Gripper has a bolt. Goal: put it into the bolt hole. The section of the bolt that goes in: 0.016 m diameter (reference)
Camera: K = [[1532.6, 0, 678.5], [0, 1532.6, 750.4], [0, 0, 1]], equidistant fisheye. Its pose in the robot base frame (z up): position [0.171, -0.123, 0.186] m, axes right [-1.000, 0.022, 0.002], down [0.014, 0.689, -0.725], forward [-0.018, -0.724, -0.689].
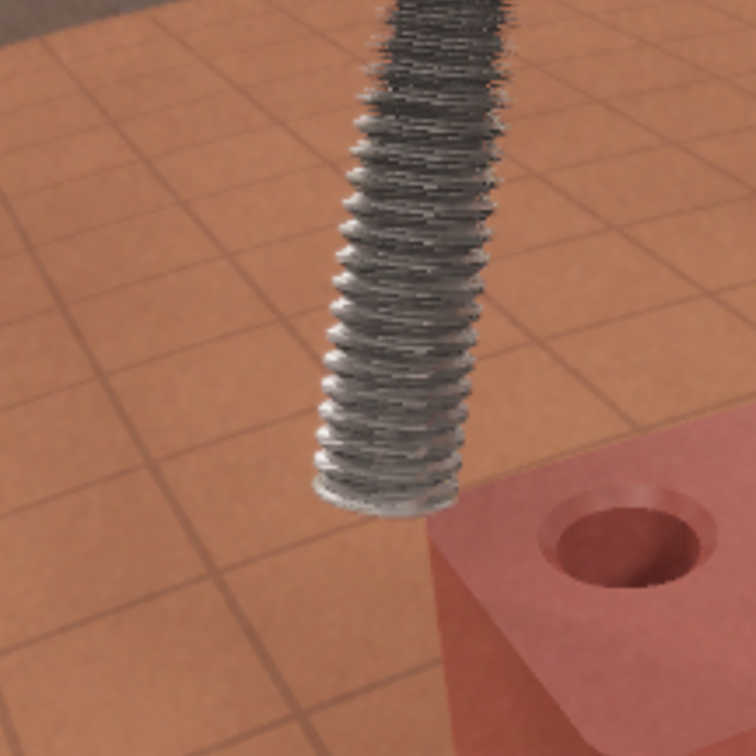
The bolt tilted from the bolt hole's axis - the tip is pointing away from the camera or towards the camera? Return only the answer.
towards

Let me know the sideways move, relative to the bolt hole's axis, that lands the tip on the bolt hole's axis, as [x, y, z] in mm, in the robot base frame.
[-25.5, -9.7, 0.0]

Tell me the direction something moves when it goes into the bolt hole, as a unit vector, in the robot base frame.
[0.00, 0.00, -1.00]

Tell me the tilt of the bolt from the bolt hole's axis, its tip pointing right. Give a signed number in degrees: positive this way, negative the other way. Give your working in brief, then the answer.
Tip at [384, 495]
50 mm back along its center line: [447, 19]
If it were straight, that would be at [330, 38]
The difference has a component of 110.9 px right
At about 10.74 px/mm, that's 110.9 / 10.74 = 10.3 mm
Its tail end leans asin(10.3 / 50) = 12° that way, so its tip points left
=> -12

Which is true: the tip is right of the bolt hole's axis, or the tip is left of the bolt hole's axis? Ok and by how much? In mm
left, 26.4 mm

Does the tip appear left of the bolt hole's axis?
yes

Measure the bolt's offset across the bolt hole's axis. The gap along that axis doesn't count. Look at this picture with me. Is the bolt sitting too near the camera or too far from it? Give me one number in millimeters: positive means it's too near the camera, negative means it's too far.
+6.8 mm

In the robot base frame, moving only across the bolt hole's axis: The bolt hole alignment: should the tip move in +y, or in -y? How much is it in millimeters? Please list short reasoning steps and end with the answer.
Move right ≈ 26.4 mm, along [-0.99, -0.11, 0.00]
Move away from the camera ≈ 6.8 mm, along [0.11, -0.99, 0.00]
y: 26.4 × -0.11 + 6.8 × -0.99 = -9.6 mm
=> -y, 9.6 mm

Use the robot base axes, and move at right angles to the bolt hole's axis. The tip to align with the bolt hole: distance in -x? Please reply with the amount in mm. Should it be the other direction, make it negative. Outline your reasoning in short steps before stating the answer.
Move right ≈ 26.4 mm, along [-0.99, -0.11, 0.00]
Move away from the camera ≈ 6.8 mm, along [0.11, -0.99, 0.00]
x: 26.4 × -0.99 + 6.8 × 0.11 = -25.4 mm
=> 25.4
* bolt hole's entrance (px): [628, 533]
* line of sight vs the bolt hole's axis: 55°
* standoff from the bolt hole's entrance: 12.5 mm
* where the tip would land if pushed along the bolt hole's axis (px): [397, 589]
